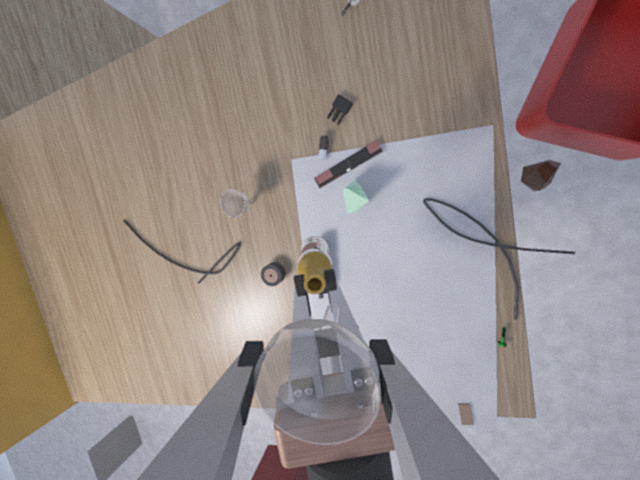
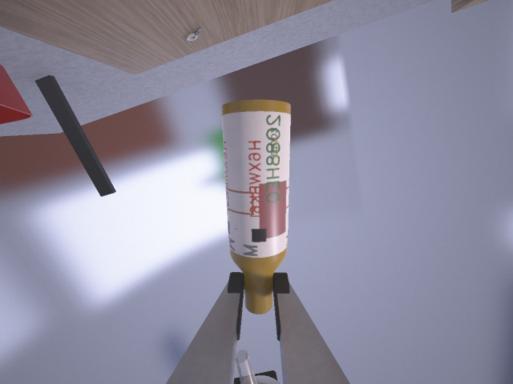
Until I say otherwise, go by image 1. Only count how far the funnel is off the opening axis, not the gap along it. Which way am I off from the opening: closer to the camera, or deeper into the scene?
Deeper into the scene.
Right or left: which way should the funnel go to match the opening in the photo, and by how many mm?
Left, 10 mm
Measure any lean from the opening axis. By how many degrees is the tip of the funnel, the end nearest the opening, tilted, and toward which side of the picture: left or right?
10° to the right
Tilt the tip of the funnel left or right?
Left
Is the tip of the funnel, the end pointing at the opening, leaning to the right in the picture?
Yes
